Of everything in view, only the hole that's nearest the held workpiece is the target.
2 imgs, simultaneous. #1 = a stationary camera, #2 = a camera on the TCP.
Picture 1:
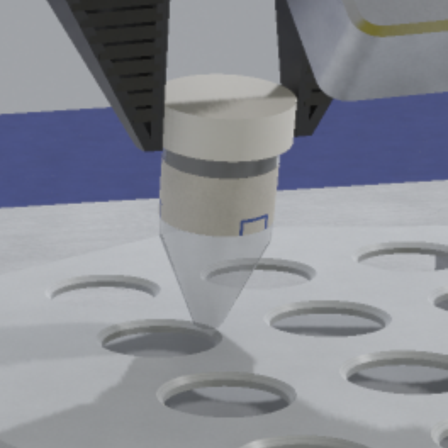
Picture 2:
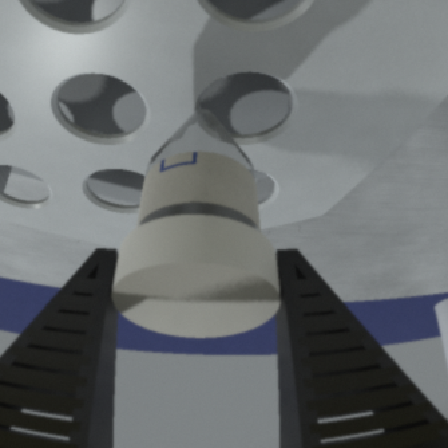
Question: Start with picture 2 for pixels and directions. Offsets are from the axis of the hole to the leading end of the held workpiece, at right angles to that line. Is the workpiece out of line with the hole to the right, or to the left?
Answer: left
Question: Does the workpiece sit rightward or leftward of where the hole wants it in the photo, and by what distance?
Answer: Leftward, 13.7 mm
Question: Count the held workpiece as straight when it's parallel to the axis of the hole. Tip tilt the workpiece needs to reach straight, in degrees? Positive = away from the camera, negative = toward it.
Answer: -9.0°
